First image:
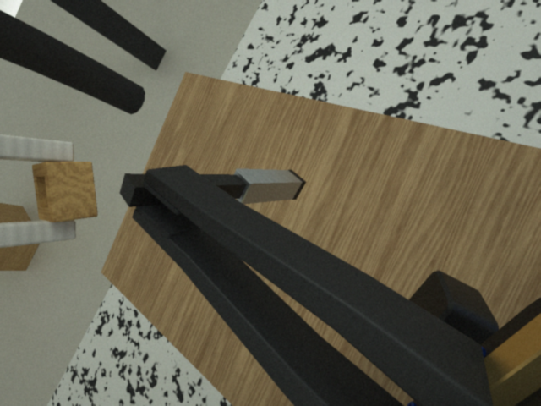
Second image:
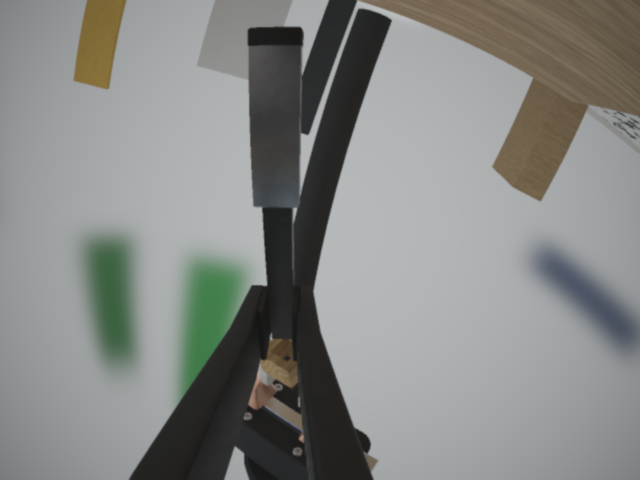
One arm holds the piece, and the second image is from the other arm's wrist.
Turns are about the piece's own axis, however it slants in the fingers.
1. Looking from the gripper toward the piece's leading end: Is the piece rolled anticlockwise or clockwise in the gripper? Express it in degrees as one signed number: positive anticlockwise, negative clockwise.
0
